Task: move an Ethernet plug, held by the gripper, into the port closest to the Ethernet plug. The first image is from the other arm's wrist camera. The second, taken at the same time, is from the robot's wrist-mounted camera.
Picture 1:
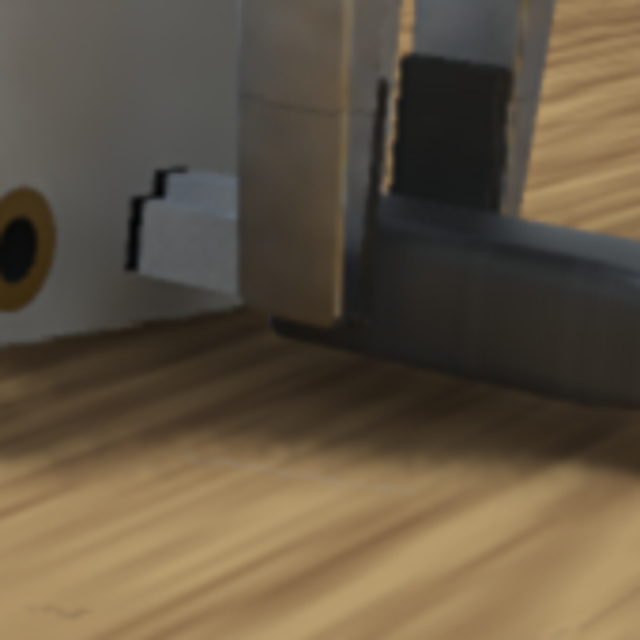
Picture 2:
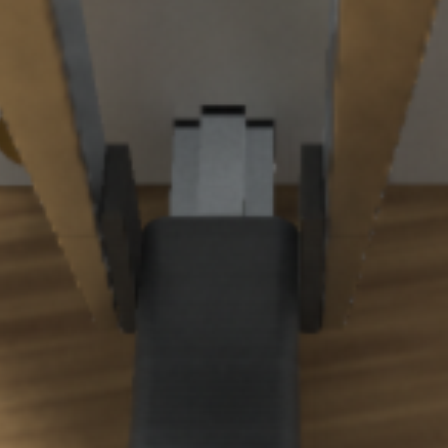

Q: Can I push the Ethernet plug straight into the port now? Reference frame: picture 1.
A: Yes. It's lined up and straight, so push it straight in.
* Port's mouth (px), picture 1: (165, 229)
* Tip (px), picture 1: (177, 231)
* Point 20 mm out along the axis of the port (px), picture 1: (362, 270)
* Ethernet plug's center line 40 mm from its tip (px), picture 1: (595, 318)
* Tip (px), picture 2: (225, 146)
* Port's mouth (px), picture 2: (224, 139)
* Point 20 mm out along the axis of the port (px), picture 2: (221, 275)
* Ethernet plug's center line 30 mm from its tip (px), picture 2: (218, 359)
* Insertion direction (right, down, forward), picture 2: [0.00, -0.86, 0.50]
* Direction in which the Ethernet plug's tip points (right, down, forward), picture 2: [0.00, -0.86, 0.50]
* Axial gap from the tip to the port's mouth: 1.2 mm
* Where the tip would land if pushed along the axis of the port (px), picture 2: (225, 139)
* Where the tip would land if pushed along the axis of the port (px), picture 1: (166, 229)
